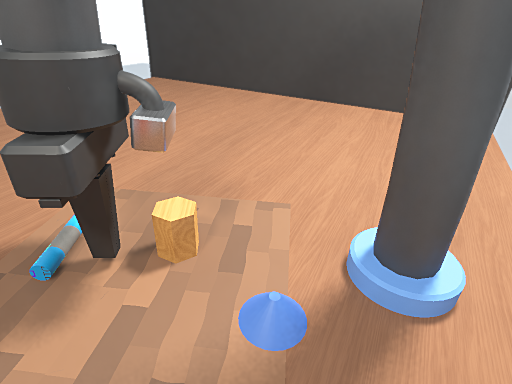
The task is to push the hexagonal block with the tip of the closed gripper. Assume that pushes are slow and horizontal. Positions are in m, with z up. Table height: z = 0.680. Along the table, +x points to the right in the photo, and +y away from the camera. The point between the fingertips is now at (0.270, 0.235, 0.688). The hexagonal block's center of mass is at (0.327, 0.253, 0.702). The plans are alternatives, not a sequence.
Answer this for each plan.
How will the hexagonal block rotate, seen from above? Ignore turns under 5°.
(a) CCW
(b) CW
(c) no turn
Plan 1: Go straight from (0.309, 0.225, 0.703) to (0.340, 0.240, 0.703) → a
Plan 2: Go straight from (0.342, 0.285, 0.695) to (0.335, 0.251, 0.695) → b
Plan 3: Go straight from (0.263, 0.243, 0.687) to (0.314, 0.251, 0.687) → c
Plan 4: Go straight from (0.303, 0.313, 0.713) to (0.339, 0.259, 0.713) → b
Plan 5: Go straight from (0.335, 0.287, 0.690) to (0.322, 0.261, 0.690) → a
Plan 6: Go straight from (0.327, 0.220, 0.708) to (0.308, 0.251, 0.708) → b
